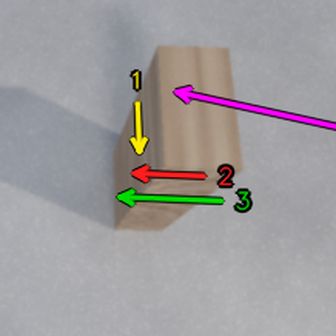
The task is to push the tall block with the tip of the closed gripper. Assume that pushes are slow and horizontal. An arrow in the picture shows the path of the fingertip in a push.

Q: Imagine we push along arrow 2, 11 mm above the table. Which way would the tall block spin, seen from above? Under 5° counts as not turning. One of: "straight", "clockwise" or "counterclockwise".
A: counterclockwise
